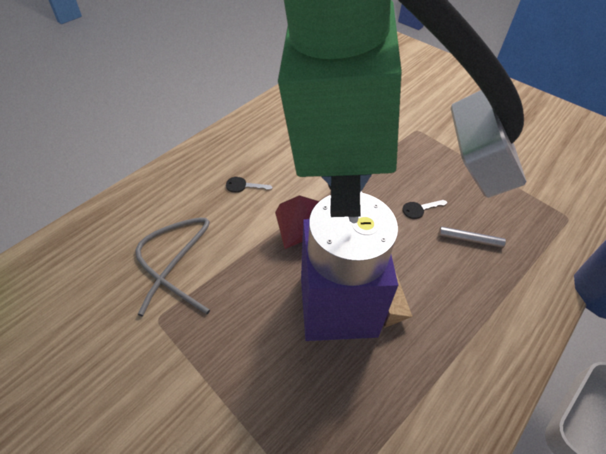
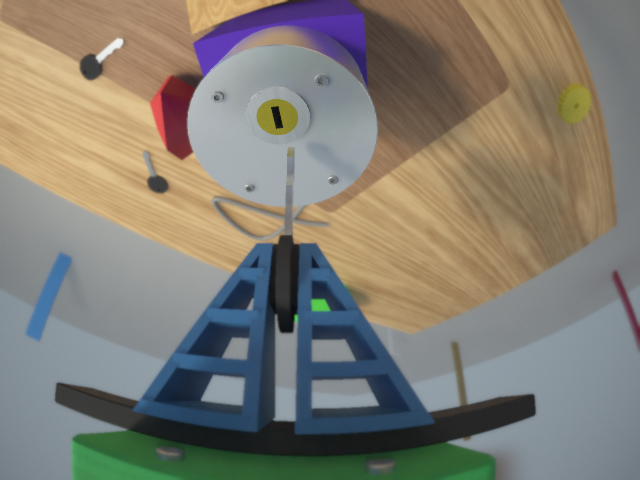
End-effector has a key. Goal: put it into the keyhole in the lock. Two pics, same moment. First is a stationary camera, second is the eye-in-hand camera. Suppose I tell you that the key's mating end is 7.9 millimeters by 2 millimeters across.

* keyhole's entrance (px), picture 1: x=365, y=223
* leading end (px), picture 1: x=354, y=222
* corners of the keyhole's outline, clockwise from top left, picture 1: x=360, y=222, x=370, y=221, x=371, y=224, x=360, y=224
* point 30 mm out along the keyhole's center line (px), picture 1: x=371, y=197
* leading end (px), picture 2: x=291, y=149
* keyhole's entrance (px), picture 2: x=277, y=117
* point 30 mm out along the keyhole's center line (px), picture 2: x=264, y=173
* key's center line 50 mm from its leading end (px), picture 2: x=286, y=300
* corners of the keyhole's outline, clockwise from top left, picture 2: x=270, y=107, x=278, y=105, x=283, y=127, x=276, y=128
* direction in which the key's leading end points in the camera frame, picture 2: [-0.01, -0.91, 0.41]
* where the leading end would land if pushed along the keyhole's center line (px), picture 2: x=292, y=140
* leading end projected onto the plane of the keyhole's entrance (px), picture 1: x=354, y=227
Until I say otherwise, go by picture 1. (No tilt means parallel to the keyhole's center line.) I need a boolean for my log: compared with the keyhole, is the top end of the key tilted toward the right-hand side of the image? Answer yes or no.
no
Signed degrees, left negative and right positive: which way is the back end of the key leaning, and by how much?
-14°
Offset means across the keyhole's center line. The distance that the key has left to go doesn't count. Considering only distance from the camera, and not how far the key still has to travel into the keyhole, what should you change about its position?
Move it farther from the camera
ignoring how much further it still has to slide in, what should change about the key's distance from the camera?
make it farther
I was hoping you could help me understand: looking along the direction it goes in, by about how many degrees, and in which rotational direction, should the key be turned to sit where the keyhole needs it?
8° counterclockwise
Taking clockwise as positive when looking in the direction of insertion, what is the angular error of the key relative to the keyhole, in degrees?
8°
